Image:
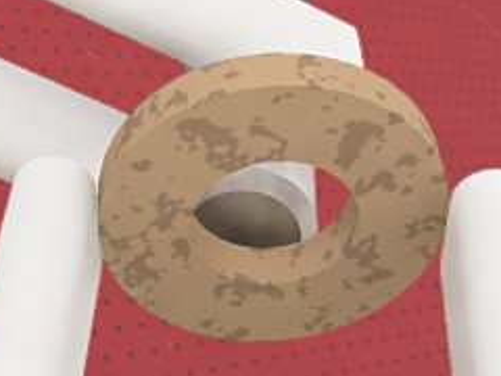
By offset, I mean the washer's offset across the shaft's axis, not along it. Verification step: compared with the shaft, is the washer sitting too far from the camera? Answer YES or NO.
NO

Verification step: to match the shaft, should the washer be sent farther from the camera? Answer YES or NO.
YES

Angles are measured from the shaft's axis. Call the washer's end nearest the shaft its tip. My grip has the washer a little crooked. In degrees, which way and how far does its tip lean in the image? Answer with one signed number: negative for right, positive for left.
5°

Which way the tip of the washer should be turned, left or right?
It should be turned to the right.

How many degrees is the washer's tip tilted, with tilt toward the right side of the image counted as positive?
-5°

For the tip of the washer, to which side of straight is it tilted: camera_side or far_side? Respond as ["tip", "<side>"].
["tip", "camera_side"]

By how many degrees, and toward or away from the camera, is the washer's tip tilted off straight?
7 degrees, toward the camera.

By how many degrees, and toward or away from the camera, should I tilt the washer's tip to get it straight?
7 degrees, away from the camera.

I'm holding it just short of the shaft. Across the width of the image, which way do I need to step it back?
To the left.
